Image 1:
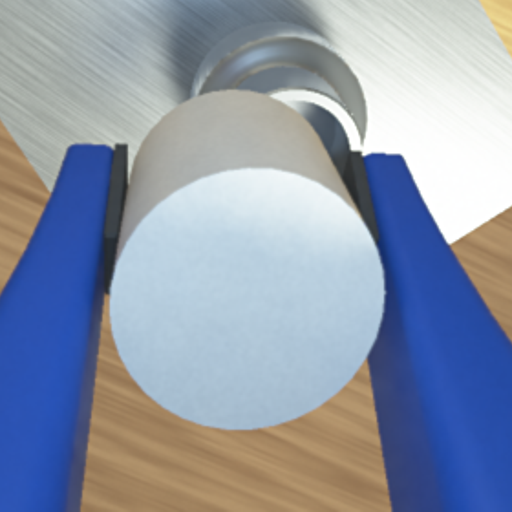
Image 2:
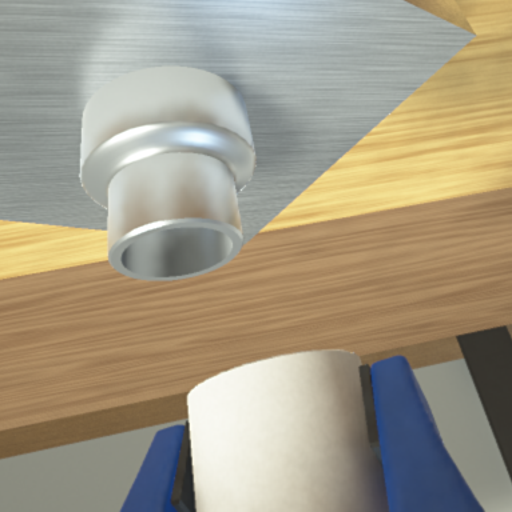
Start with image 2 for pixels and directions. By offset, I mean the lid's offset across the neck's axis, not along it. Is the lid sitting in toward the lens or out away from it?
in

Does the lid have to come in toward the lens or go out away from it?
out

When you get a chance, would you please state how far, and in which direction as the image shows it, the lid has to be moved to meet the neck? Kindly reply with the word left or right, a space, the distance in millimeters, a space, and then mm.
left 15.3 mm

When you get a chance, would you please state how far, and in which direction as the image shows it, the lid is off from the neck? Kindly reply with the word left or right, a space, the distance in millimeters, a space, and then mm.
right 15.3 mm

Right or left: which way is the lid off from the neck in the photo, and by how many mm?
Right, 15.3 mm
